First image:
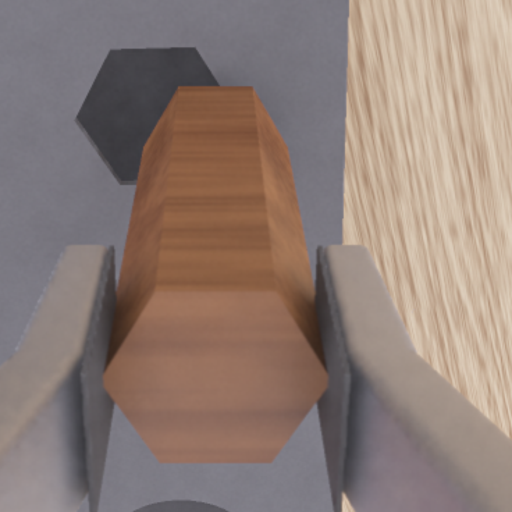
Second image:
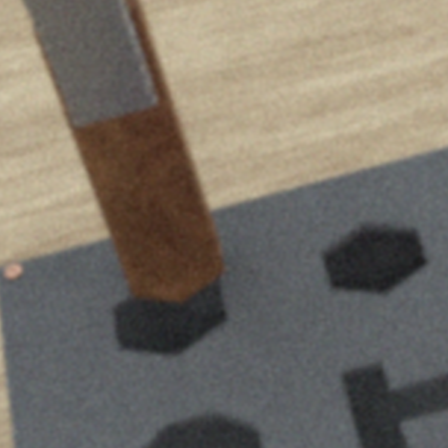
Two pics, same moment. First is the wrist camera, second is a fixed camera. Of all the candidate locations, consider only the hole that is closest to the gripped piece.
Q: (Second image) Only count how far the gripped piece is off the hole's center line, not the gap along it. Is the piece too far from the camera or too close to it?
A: Too far from the camera, by 11.4 mm.
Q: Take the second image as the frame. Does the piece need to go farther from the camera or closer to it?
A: Closer to the camera, by 11.4 mm.
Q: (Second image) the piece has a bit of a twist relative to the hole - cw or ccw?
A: cw
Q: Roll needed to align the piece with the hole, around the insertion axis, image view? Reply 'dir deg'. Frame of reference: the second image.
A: ccw 1.7
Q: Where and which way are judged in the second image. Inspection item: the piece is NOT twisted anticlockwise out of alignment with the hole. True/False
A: True
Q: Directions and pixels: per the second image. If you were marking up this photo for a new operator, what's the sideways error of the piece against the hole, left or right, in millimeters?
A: Right, 5.5 mm
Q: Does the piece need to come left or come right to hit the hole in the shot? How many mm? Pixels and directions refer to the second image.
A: Left, 5.5 mm
